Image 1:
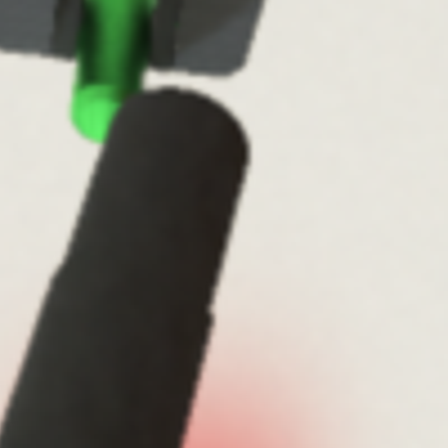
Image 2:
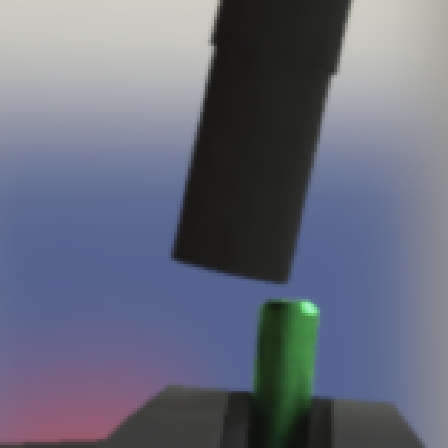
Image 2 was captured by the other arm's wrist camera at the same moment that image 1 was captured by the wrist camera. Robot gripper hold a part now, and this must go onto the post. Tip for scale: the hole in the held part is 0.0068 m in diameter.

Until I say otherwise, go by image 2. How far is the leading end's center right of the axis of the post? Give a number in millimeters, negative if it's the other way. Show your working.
Leading end at (229, 272), post at (289, 300)
Gap along the axis ≈ 2.4 mm
Pushed straight on, it lands at (227, 295)
Its miss has a component of 62.1 px left
Scale that way ≈ 9.44 px/mm
Offset = 62.1 / 9.44 = 6.6 mm
=> -6.6
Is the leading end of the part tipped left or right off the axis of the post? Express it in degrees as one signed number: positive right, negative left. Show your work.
Leading end at (229, 272)
20 mm back along its center line: (268, 85)
If it were straight, that would be at (244, 81)
The difference has a component of 23.8 px right
At about 9.58 px/mm, that's 23.8 / 9.58 = 2.5 mm
Its tail end leans asin(2.5 / 20) = 7° that way, so its leading end points left
=> -7
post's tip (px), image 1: (104, 121)
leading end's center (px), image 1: (179, 145)
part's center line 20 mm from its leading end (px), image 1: (136, 288)
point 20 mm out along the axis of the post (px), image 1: (87, 266)
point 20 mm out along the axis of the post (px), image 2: (305, 110)
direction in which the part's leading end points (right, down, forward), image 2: [-0.21, 0.97, 0.07]
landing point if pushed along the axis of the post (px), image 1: (180, 129)
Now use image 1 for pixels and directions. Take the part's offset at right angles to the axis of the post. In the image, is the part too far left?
No
